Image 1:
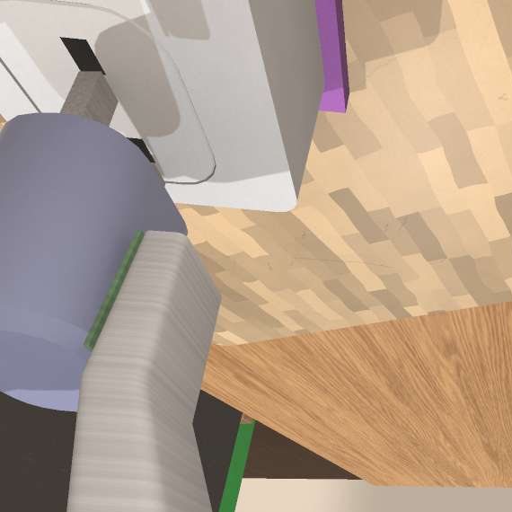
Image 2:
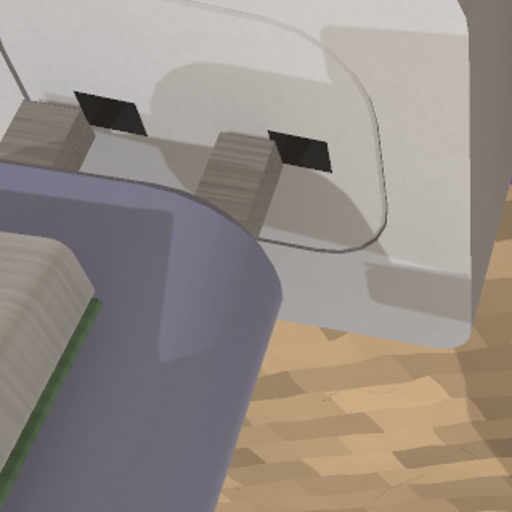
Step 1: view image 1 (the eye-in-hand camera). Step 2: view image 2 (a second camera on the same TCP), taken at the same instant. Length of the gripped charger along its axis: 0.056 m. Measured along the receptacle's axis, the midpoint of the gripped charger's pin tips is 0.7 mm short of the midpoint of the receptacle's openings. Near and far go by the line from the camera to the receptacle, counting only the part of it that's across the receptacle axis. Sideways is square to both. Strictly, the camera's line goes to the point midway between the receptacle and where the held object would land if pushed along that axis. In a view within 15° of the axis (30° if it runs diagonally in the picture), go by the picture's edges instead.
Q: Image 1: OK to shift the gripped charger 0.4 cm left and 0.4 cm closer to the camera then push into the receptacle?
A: No. Tilt the gripped charger's back end 4° left and 5° farther from the camera, pivoting on its tip. Then make that move, and push it straight in.
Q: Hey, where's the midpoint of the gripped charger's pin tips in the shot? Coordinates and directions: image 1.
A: (128, 132)
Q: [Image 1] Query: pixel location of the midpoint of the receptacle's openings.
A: (113, 108)
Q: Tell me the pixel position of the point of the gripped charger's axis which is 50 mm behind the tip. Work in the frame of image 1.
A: (55, 341)
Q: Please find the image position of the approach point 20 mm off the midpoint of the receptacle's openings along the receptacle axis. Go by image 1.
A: (75, 181)
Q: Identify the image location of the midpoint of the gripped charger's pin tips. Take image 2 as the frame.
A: (158, 130)
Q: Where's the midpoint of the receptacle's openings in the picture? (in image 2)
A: (207, 133)
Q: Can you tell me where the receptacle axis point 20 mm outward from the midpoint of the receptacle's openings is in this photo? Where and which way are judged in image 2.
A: (139, 252)
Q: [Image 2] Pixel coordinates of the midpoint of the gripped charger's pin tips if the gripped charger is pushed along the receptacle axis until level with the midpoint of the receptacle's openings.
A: (160, 127)
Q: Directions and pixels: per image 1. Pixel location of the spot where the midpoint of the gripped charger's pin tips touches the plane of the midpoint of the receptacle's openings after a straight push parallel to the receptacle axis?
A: (129, 130)
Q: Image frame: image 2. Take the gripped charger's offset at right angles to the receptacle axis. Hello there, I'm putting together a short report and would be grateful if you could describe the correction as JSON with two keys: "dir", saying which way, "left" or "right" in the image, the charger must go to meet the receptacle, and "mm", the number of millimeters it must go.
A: {"dir": "right", "mm": 4}
